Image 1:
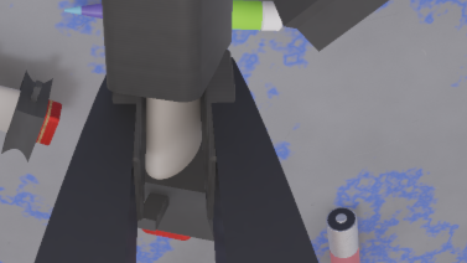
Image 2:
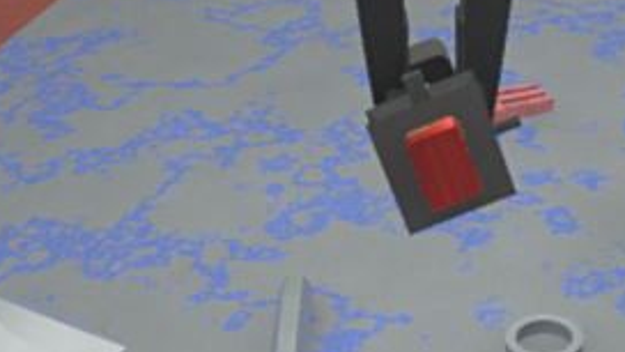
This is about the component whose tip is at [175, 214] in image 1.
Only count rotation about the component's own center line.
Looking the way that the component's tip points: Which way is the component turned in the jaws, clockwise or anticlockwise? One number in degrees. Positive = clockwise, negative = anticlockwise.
18

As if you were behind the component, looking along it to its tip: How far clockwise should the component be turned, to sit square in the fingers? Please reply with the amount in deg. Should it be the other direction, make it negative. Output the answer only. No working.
-18

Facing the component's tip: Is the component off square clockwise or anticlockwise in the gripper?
Anticlockwise
